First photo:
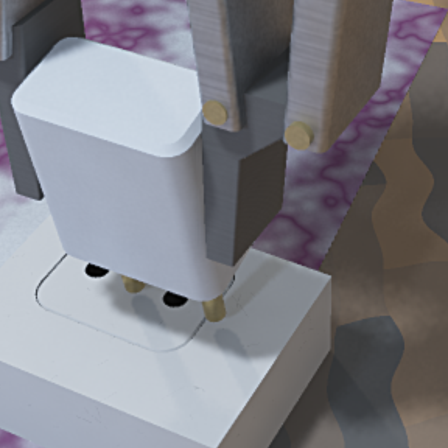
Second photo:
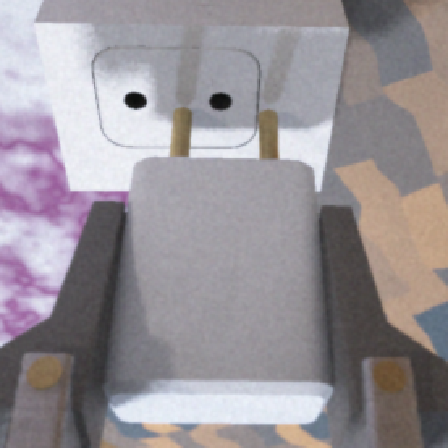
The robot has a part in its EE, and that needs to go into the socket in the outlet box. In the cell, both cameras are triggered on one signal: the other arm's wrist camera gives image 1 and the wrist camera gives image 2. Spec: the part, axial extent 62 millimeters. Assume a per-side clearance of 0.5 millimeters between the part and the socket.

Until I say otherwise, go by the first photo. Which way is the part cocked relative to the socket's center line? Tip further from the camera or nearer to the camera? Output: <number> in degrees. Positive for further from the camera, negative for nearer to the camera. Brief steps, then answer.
If it were straight, the part would be seen about 44° from end-on
It's seen about 37° from end-on
Its tail end leans 44 - 37 = 7° nearer to the camera, so its tip points further from the camera
So: 7

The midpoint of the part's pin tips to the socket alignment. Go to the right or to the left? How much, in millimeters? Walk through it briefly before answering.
Tip at (175, 300), socket at (136, 283)
Gap along the axis ≈ 1.7 mm
Pushed straight in, it lands at (175, 305)
Its miss has a component of 37.4 px to the right
Scale that way ≈ 4.89 px/mm
Offset = 37.4 / 4.89 = 7.6 mm
So: 7.6 mm left

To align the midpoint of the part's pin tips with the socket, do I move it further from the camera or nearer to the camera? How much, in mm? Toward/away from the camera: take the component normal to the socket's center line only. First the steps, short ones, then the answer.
The first photo: tip at (175, 300), socket at (136, 283)
The second photo: tip at (225, 112), socket at (178, 101)
Let g be the gap along the axis, d the offset away from the first photo's camera, and s the offset to the right in the first photo
s ≈ 7.6 mm
In the first photo it looks -4.3 mm out along the axis: 0.7 g + 0.71 d - 0.01 s = -4.3
In the second photo it looks 1.7 mm out along the axis: 0.64 g - 0.59 d - 0.5 s = 1.7
Solving: g = 1.6 mm, d = -7.6 mm
So: 7.6 mm further

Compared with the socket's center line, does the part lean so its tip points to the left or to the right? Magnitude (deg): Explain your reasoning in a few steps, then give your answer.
Tip at (175, 300)
50 mm back along its center line: (130, 135)
If it were straight, that would be at (159, 108)
The difference has a component of 32.2 px to the left
At about 5.58 px/mm, that's 32.2 / 5.58 = 5.8 mm
Its tail end leans asin(5.8 / 50) = 7° that way, so its tip points to the right
So: 7° right
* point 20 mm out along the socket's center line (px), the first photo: (128, 212)
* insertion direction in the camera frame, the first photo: [-0.01, 0.80, 0.60]
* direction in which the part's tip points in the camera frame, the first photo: [0.09, 0.70, 0.71]
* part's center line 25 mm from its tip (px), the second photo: (223, 209)
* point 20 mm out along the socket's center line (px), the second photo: (173, 165)
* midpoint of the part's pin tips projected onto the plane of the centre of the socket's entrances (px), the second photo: (225, 108)
